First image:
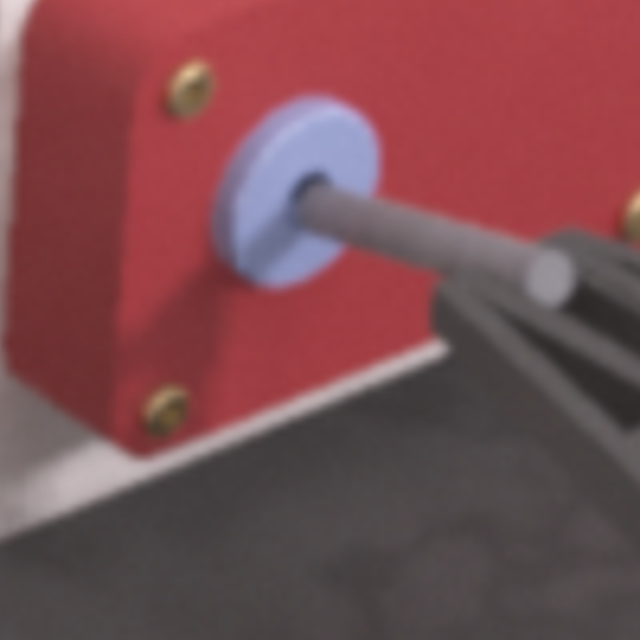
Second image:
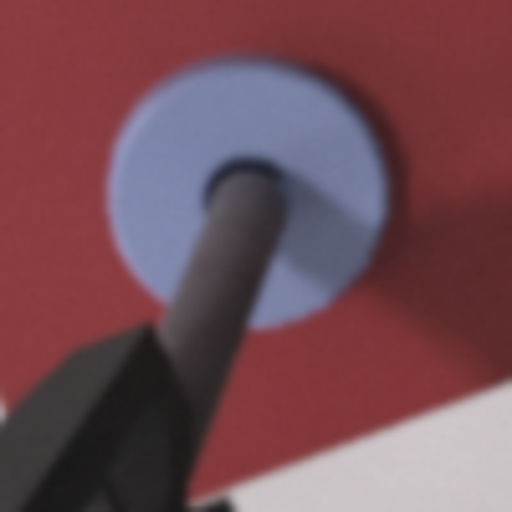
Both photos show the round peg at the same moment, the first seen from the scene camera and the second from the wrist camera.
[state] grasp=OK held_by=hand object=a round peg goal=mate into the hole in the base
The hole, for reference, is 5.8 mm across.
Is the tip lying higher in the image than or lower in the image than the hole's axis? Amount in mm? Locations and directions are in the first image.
0 mm
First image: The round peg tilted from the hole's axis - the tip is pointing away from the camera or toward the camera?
Away
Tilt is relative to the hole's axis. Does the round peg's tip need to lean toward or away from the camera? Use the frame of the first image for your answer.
It needs to lean toward the camera.
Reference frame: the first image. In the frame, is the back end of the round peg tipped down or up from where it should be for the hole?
up
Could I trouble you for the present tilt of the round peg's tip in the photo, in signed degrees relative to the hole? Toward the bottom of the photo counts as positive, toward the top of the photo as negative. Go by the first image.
+9°
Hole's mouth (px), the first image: [307, 200]
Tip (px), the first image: [320, 209]
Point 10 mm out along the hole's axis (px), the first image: [382, 248]
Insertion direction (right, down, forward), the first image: [-0.57, -0.50, 0.65]
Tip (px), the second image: [251, 208]
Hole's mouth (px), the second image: [248, 199]
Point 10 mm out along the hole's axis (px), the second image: [256, 253]
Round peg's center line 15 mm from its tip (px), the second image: [198, 342]
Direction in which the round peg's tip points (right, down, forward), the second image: [0.26, -0.46, 0.85]
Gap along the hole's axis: 2 mm
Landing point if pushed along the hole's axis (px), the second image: [250, 198]
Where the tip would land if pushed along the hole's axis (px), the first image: [307, 201]
